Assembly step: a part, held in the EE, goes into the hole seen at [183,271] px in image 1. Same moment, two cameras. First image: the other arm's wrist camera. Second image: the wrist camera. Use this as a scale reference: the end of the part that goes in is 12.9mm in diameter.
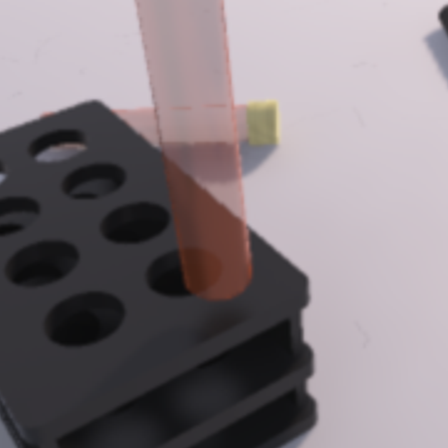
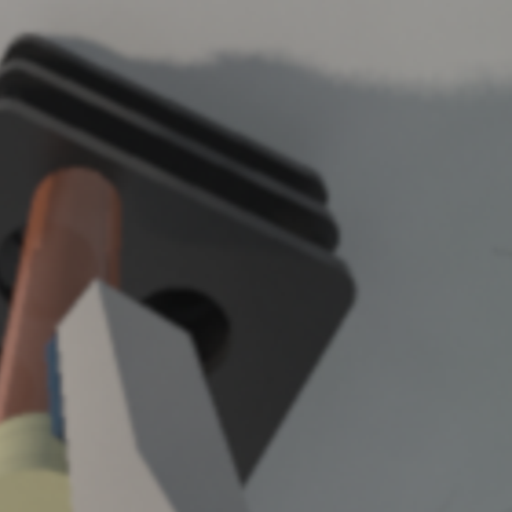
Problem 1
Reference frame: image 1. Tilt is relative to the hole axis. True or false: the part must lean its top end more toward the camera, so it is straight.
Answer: False
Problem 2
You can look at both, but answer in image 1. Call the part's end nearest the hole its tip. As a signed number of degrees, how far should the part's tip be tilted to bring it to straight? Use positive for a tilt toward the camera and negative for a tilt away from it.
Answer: +2°
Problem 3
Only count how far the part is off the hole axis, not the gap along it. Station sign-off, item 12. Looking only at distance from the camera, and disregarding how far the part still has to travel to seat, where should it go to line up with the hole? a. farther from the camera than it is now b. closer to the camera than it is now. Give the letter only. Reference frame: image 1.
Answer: a
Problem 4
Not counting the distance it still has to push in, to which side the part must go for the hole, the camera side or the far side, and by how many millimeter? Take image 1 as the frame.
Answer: To the far side, 12.5 mm.
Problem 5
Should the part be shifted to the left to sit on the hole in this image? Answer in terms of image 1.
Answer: Yes
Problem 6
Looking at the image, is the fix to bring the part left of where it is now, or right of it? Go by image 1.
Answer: The fix is to bring it left.
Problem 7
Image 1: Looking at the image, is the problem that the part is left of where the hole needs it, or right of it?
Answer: It's right of it.
